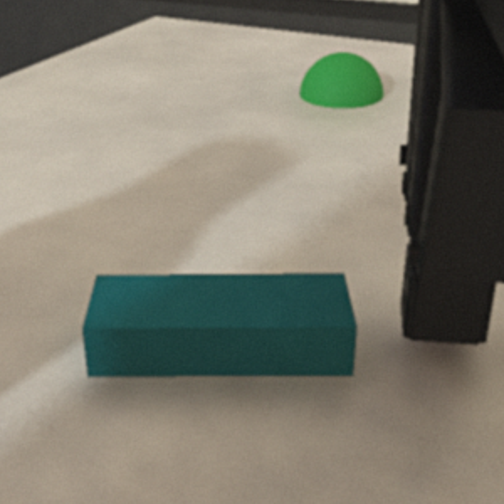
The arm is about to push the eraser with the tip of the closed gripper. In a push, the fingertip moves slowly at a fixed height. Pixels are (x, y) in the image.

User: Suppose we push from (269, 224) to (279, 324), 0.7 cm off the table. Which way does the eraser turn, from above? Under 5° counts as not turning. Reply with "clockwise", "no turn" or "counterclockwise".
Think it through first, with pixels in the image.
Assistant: In the image, it goes mostly down.
The center of mass is at (219, 323). Projected to the push's height, it's at (219, 316).
The push's line passes right of the center of mass.
Pushing down, right of the center of mass, turns it clockwise.
Answer: clockwise
